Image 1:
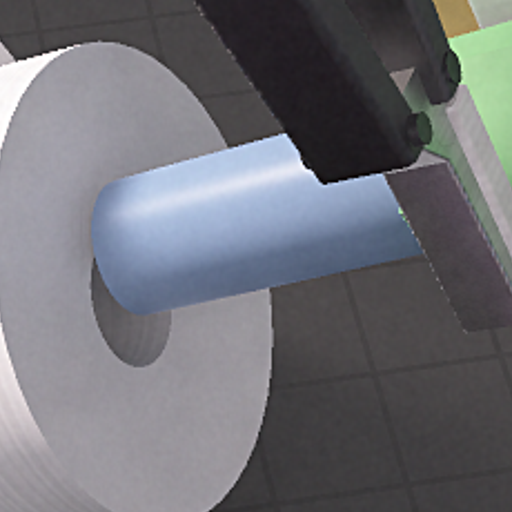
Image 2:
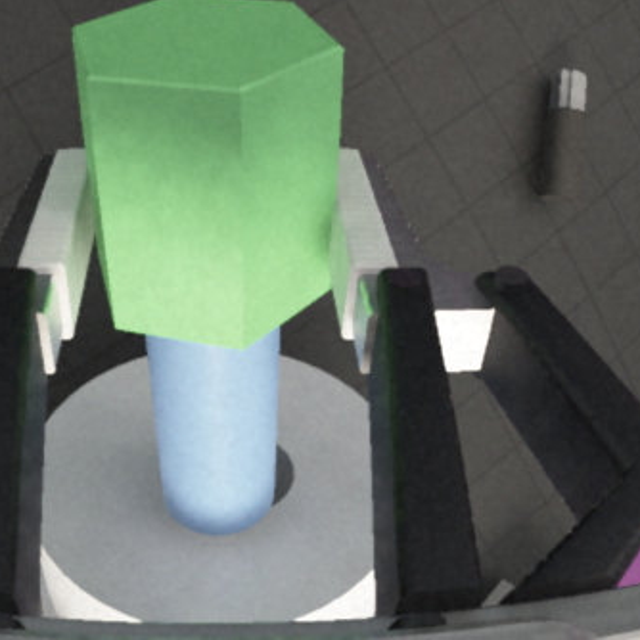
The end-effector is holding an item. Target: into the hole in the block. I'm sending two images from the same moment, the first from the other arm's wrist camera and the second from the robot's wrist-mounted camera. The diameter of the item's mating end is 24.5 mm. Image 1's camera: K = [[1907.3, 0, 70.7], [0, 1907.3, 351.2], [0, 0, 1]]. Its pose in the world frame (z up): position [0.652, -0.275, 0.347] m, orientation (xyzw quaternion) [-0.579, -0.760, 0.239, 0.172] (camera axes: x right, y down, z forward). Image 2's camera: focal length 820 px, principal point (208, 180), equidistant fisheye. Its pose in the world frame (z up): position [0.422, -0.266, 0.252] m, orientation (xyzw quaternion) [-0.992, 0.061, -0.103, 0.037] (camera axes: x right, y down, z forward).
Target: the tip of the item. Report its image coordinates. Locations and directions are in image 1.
(132, 247)
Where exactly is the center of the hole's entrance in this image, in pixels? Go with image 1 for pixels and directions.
(132, 297)
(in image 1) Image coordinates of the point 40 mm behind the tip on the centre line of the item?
(330, 198)
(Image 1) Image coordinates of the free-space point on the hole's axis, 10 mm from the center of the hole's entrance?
(179, 289)
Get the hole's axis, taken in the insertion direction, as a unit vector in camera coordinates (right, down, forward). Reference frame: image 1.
[-0.80, 0.13, 0.59]
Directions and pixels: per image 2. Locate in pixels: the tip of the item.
(218, 490)
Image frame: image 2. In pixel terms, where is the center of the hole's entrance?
(239, 471)
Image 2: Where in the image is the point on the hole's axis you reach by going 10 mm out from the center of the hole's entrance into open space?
(241, 442)
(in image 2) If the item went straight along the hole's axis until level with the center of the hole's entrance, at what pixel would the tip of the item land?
(218, 495)
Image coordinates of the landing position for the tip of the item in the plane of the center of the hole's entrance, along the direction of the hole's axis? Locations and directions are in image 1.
(124, 249)
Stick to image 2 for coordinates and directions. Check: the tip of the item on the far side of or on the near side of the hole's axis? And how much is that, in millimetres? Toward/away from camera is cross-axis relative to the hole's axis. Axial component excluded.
near side, 7.4 mm
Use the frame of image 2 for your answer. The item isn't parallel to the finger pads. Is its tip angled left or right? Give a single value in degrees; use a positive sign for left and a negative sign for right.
-2
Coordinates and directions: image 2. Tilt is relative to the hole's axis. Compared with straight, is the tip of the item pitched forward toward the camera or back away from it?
The tip is pitched back away from the camera.
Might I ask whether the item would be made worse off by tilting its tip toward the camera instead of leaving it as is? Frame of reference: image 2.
No
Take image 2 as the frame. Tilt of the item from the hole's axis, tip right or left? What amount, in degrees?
right, 2°
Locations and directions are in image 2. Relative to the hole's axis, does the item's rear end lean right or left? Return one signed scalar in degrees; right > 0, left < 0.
-2
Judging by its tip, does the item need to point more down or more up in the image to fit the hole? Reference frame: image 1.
up
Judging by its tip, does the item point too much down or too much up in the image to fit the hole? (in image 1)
down
